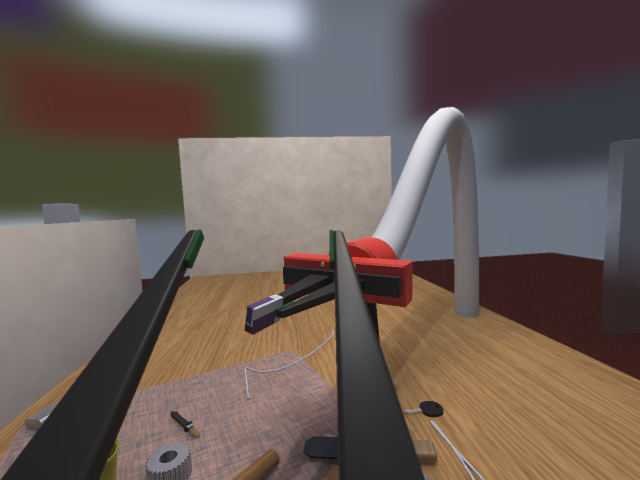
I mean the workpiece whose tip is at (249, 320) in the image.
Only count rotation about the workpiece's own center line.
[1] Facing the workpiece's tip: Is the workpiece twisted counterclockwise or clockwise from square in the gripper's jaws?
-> clockwise
